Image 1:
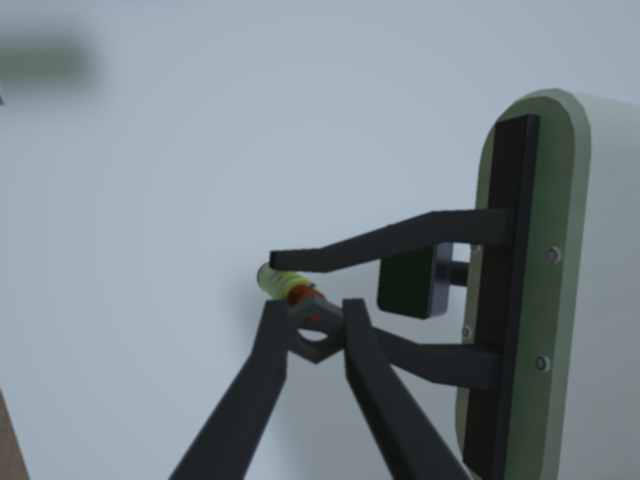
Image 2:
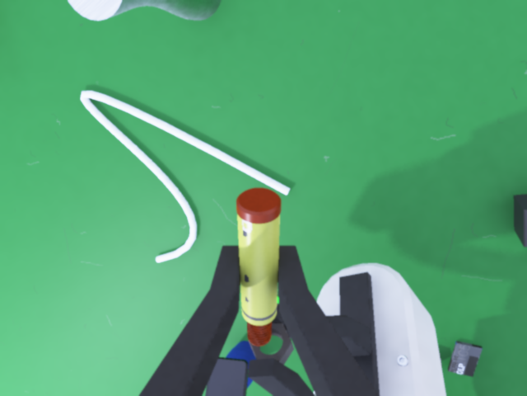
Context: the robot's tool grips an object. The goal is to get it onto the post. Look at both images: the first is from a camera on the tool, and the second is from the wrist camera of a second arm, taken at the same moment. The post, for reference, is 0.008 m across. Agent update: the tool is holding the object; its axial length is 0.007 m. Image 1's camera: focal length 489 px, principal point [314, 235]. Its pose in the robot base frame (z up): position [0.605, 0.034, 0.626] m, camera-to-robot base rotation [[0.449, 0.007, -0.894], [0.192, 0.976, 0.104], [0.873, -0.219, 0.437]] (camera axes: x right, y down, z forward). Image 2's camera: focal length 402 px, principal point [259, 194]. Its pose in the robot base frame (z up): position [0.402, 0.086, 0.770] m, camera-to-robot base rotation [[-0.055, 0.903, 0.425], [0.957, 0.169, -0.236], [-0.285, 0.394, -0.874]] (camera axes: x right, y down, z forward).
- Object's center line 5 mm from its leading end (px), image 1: [315, 331]
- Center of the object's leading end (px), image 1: [315, 323]
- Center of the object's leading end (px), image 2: [269, 341]
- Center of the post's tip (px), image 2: [259, 336]
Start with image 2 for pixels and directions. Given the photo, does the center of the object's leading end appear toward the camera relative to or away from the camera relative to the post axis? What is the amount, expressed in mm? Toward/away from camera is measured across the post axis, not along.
0 mm
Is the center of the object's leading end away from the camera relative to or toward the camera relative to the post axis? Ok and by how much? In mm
0 mm
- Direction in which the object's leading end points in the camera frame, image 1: [-0.01, -0.19, 0.98]
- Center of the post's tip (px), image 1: [313, 306]
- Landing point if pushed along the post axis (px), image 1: [312, 320]
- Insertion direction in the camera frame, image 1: [-0.26, -0.05, 0.96]
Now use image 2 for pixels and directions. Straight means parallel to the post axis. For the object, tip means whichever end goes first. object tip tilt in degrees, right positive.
-9
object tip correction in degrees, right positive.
9
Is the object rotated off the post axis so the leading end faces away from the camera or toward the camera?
Toward
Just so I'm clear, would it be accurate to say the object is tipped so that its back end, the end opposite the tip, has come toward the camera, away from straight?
No
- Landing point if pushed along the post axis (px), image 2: [269, 336]
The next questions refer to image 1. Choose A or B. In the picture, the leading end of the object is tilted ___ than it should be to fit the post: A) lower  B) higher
B
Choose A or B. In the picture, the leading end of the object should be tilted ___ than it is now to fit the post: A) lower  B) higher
A
